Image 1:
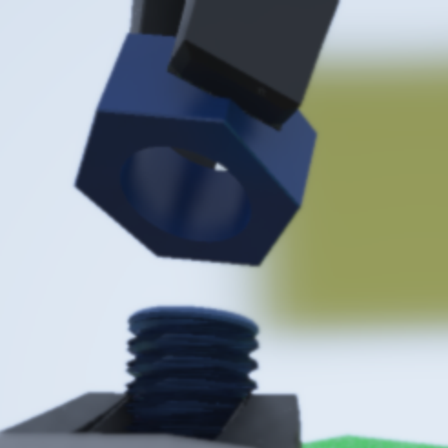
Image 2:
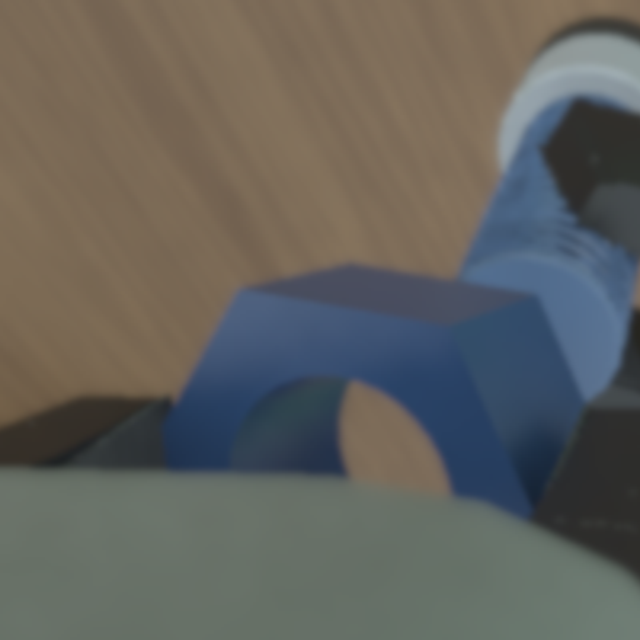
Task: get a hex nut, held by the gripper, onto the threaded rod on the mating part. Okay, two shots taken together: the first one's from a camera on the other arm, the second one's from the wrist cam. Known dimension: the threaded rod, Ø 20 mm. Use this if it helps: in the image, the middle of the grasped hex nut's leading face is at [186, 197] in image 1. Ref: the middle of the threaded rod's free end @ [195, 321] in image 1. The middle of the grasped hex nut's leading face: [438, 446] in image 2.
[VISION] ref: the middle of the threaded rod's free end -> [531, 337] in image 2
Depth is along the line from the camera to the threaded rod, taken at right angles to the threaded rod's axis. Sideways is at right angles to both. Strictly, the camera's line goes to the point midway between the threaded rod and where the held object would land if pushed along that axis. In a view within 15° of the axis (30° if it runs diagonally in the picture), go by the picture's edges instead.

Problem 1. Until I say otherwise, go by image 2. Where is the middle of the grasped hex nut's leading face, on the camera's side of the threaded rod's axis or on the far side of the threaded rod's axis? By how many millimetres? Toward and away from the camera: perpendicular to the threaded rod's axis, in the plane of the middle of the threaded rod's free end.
far side, 3 mm

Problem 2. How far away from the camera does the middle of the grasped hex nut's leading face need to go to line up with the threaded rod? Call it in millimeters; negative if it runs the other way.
-3

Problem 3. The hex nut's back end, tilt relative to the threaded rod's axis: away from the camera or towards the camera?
towards

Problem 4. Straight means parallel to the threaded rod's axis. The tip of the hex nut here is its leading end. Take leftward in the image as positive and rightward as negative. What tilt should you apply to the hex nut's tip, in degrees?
20°

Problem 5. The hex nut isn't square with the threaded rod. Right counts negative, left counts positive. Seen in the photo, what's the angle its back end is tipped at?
20°

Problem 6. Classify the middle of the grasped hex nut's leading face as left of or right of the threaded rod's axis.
left

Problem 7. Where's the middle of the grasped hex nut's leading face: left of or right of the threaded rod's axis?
left

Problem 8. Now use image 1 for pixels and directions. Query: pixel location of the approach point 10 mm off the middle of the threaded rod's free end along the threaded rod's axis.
[197, 258]

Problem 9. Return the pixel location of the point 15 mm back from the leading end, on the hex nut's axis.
[206, 132]

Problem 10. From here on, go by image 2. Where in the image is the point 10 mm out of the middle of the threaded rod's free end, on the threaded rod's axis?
[516, 383]

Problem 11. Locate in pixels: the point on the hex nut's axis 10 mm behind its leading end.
[383, 474]

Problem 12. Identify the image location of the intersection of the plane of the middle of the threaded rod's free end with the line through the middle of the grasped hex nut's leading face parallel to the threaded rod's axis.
[480, 340]

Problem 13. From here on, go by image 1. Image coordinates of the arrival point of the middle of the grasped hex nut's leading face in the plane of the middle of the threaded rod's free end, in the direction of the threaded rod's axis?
[181, 328]

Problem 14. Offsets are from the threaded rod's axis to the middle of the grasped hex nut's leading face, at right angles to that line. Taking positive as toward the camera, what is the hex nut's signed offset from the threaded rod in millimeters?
-5 mm
